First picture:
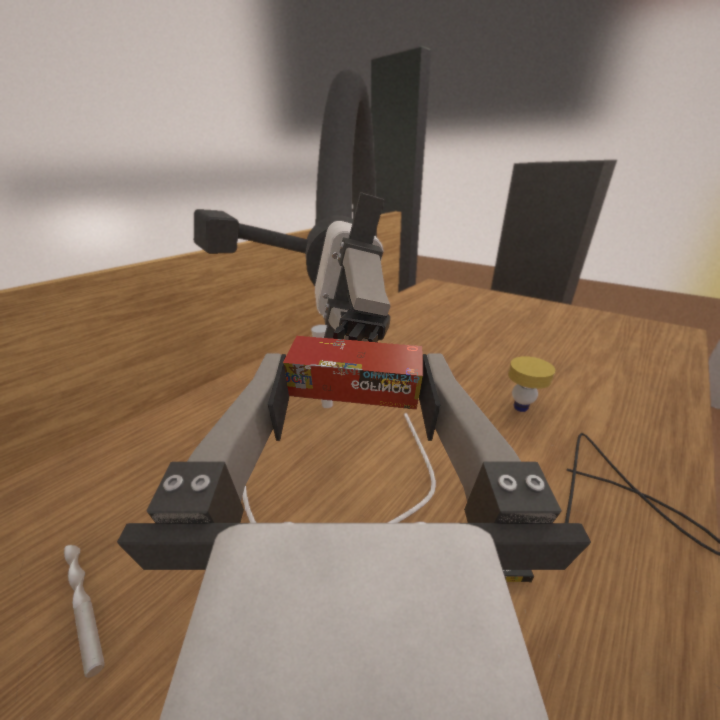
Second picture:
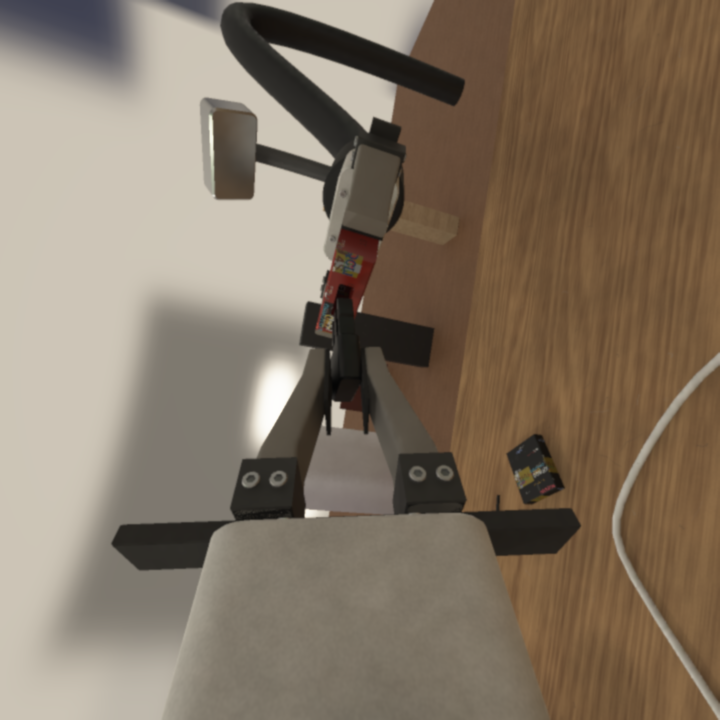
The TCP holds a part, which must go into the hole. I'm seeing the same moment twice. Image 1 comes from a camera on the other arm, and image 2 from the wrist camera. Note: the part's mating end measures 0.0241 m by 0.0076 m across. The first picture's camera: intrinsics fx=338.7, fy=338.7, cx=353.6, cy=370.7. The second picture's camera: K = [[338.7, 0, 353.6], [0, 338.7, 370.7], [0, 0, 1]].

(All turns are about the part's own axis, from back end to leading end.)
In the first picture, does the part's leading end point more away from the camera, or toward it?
toward
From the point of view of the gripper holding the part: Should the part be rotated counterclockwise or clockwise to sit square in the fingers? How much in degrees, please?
10 degrees counterclockwise
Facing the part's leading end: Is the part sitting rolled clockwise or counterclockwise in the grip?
counterclockwise
